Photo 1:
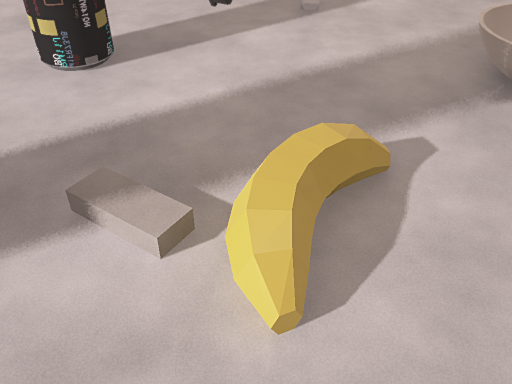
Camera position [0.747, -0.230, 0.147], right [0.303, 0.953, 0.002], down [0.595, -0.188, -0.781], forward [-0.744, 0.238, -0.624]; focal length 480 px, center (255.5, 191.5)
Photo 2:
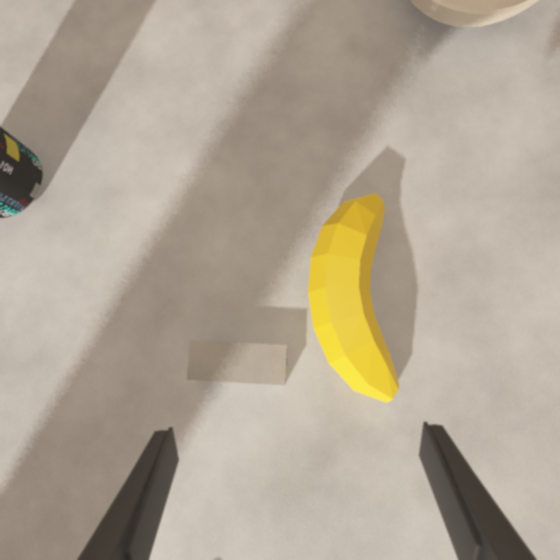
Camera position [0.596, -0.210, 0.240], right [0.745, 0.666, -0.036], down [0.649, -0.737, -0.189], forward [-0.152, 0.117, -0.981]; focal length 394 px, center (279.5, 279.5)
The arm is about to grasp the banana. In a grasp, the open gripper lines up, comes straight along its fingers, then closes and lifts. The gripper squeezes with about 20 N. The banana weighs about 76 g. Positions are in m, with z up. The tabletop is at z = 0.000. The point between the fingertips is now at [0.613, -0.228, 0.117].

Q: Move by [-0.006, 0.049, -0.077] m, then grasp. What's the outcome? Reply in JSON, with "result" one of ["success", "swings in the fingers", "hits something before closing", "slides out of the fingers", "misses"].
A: {"result": "misses"}

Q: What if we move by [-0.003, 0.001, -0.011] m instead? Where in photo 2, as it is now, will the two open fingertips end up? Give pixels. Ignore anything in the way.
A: [182, 426] and [405, 421]

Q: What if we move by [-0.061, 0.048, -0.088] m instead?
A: [206, 263] and [336, 258]
